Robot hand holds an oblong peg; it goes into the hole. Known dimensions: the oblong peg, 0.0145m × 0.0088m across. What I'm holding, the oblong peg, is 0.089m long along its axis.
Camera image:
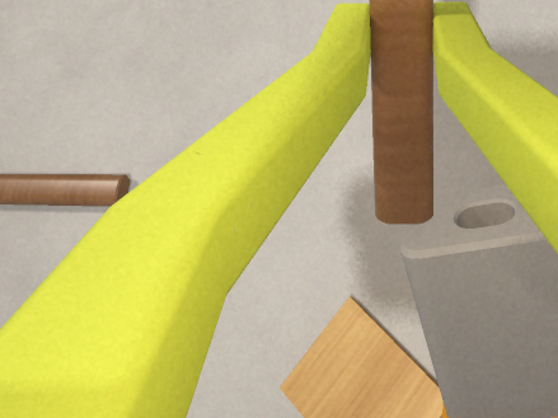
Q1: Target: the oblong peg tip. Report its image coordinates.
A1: x=404, y=215
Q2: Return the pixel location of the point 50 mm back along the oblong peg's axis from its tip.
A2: x=401, y=22
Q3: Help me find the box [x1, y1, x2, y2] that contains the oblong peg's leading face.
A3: [378, 206, 429, 224]
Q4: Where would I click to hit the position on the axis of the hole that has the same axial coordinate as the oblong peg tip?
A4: x=470, y=156
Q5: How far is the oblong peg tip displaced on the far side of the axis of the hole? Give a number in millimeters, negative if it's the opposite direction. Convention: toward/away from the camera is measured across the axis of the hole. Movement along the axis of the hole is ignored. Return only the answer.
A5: -19.6
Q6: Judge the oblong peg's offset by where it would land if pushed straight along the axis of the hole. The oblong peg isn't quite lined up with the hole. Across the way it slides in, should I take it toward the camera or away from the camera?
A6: away
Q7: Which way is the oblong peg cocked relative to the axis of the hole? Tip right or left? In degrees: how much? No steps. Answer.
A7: left, 13°
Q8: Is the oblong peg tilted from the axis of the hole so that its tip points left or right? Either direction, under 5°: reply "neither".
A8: left
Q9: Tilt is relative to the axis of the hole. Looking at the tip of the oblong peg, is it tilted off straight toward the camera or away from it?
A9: Away
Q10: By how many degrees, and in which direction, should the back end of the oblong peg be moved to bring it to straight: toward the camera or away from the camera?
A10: 3°, away from the camera
